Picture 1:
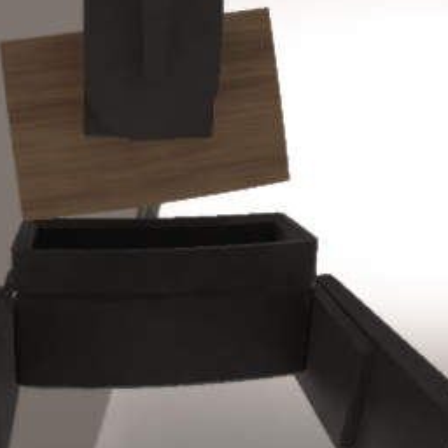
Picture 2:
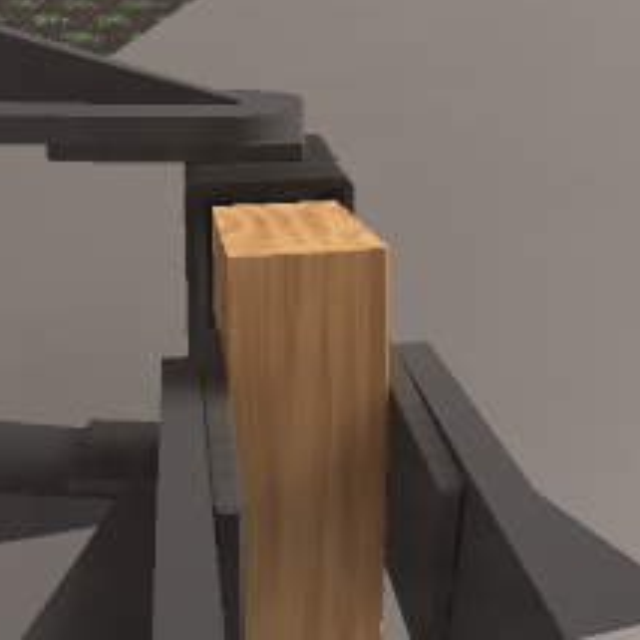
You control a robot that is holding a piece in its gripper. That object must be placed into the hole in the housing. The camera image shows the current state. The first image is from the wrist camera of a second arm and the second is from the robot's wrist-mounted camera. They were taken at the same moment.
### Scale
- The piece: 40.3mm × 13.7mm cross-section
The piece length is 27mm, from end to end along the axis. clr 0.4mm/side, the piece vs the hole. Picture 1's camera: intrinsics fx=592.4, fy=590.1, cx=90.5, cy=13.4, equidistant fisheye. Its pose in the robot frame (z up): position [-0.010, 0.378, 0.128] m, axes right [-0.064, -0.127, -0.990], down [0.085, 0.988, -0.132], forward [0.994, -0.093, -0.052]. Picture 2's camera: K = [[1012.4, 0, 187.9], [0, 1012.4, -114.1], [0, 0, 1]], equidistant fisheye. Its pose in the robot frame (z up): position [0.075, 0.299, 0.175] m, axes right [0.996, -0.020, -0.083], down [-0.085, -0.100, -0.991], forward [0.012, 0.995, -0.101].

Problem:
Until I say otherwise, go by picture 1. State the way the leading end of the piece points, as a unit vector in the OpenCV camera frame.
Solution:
[0.13, 0.99, -0.10]

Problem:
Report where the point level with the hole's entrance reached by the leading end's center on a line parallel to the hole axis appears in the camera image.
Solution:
(154, 232)

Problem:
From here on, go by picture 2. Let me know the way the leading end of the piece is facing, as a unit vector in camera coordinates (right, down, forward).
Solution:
[-0.02, 0.16, 0.99]

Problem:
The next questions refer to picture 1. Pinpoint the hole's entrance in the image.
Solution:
(162, 232)

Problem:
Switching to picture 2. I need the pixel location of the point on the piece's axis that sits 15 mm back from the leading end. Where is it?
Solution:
(293, 422)

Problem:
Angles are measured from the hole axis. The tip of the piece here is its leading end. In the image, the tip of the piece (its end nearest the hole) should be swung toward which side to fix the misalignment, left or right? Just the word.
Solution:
right

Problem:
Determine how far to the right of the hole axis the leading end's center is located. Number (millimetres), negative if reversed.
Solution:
0.4

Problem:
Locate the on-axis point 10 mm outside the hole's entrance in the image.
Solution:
(278, 401)

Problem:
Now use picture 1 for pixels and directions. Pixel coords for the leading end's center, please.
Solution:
(154, 195)

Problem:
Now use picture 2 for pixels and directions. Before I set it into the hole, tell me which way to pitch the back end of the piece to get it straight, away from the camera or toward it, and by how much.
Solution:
Away from the camera by 7°

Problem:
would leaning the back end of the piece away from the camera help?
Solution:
yes

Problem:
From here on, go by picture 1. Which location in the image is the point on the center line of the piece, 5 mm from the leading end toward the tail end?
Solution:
(151, 164)

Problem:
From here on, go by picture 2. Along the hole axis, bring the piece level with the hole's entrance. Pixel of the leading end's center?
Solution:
(272, 353)

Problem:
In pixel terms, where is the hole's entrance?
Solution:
(270, 363)

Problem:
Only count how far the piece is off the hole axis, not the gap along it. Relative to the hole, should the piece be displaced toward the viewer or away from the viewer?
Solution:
Away from the viewer

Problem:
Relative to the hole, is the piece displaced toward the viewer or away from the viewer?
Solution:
Toward the viewer

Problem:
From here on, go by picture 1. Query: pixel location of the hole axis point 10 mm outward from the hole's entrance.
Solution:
(163, 171)

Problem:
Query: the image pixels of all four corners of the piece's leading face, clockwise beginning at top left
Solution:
(31, 201), (265, 168), (290, 181), (22, 221)

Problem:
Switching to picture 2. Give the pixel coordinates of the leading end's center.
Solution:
(277, 375)
